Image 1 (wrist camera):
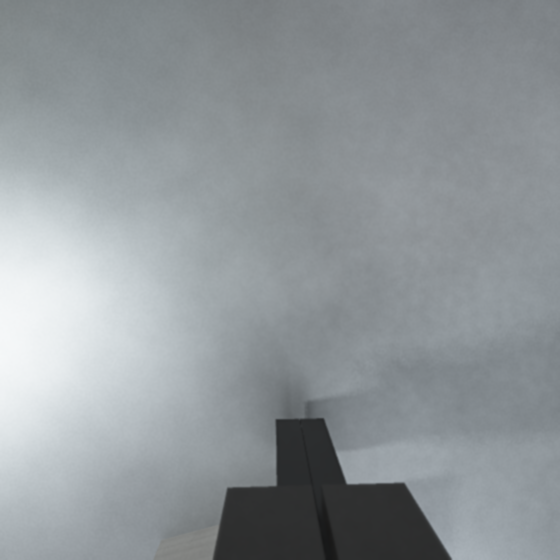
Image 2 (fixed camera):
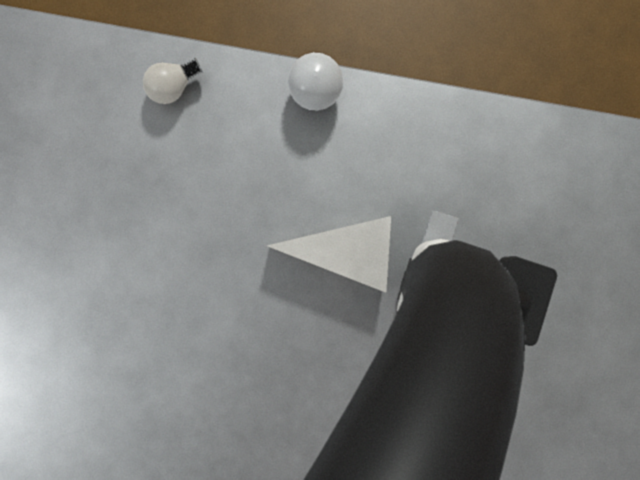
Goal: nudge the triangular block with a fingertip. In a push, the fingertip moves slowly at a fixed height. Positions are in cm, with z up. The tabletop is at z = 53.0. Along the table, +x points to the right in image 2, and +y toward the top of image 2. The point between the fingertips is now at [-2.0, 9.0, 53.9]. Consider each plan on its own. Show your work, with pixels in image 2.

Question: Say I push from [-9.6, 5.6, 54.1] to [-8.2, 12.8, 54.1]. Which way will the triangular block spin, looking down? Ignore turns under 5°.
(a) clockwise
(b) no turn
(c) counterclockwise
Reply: Center of mass: [347, 251]
Path: [333, 316] to [347, 242]
Looking along the push, its line passes 0.1 cm left of the center of mass.
That leaves almost no lever to turn it.
Answer: b

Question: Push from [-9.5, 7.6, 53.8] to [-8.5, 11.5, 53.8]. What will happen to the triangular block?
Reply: Center of mass: [347, 251]
Path: [334, 296] to [344, 256]
Looking along the push, its line passes 0.1 cm left of the center of mass.
That leaves almost no lever to turn it.
Answer: It slides along with almost no turn.
